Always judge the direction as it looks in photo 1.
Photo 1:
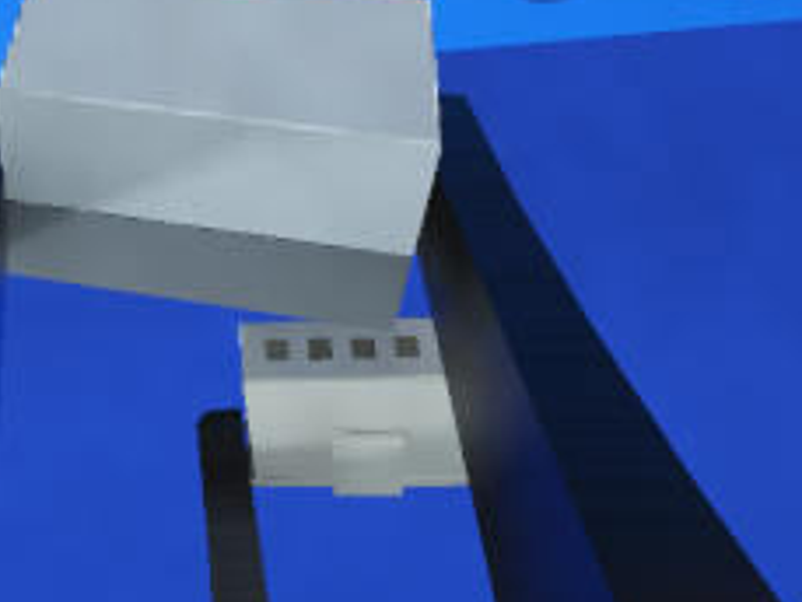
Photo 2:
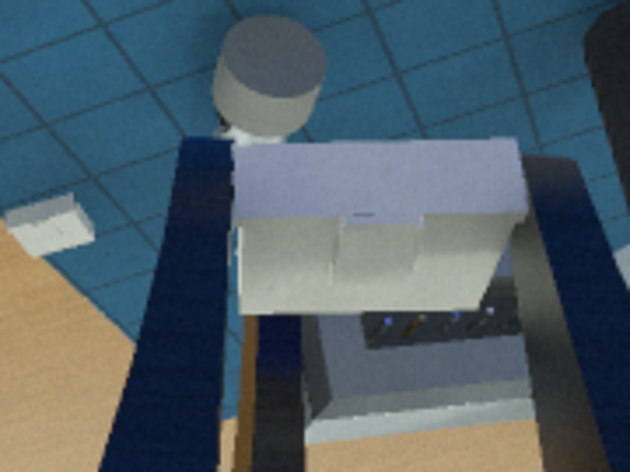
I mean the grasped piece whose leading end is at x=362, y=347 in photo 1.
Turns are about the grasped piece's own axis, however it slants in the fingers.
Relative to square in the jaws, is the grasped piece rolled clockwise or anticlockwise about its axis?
Clockwise
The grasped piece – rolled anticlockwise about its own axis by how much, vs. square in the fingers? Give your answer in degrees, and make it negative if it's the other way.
-5
